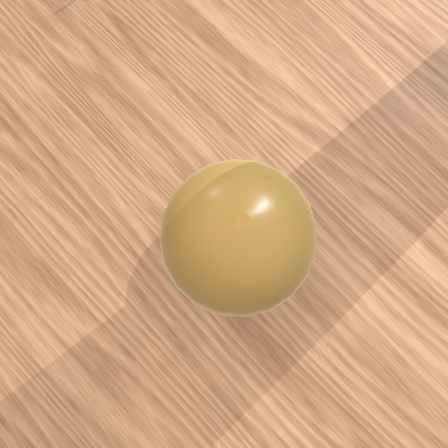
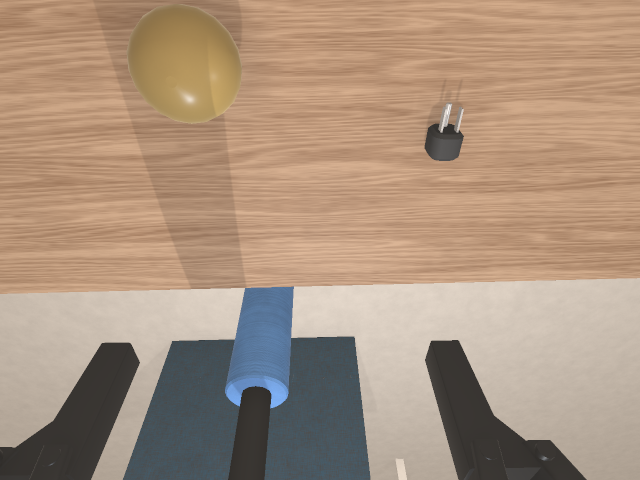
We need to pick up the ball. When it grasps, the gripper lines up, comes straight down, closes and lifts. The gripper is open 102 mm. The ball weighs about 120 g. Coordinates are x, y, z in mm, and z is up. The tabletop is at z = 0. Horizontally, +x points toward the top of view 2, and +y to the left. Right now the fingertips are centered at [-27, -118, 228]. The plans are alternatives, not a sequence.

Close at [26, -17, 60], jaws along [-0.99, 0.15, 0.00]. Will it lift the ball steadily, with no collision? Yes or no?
No

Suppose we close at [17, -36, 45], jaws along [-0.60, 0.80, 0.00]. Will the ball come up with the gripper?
Yes

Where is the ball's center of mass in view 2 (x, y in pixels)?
[187, 67]

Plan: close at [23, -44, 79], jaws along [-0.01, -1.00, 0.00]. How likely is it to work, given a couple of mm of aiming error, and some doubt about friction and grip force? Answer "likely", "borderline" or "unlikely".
unlikely

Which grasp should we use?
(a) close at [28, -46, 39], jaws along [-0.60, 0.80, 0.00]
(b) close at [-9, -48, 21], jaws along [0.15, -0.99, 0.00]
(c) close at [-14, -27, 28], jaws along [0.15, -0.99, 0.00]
(a)

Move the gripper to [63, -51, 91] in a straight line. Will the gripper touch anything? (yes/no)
no
